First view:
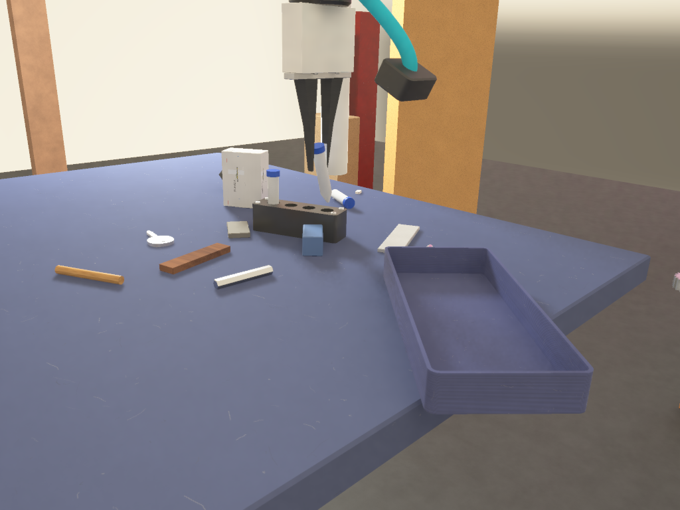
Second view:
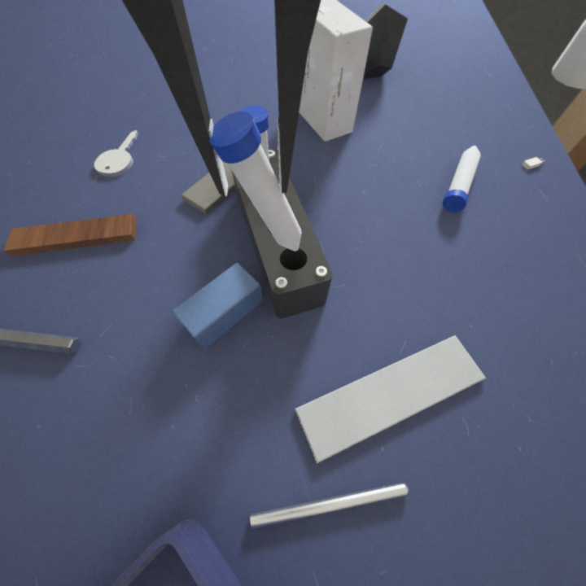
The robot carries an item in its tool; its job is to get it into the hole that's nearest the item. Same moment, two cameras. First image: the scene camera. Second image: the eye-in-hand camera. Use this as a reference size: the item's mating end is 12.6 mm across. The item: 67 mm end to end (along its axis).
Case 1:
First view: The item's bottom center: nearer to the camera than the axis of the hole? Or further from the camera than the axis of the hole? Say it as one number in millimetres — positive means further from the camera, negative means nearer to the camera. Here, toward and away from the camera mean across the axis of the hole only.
1
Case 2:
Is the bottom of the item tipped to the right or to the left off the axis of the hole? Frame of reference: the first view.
right
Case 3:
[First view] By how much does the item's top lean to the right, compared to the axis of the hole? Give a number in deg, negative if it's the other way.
-11
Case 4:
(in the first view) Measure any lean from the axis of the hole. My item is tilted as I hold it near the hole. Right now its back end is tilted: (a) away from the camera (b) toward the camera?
b
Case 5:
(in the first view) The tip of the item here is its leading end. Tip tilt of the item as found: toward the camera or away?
As found, the tip is tilted 15° away from the camera.
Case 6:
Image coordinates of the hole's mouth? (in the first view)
(327, 210)
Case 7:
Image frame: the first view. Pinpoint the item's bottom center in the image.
(328, 201)
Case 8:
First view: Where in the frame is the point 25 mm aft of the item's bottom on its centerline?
(324, 181)
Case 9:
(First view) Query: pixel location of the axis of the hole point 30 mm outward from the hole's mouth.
(327, 183)
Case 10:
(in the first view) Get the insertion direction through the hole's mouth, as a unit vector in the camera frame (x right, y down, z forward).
[-0.02, 0.94, 0.34]
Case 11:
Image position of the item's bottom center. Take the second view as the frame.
(295, 248)
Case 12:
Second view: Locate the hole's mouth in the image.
(293, 258)
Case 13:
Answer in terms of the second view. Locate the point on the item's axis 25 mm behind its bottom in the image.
(278, 216)
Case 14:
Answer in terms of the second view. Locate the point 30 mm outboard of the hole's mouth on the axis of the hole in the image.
(293, 219)
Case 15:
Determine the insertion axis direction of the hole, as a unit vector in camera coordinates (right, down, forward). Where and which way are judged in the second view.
[0.00, 0.46, 0.89]
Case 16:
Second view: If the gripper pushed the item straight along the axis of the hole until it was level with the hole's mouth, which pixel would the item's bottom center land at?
(295, 258)
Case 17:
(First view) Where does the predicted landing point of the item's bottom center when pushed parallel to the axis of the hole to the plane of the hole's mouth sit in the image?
(327, 210)
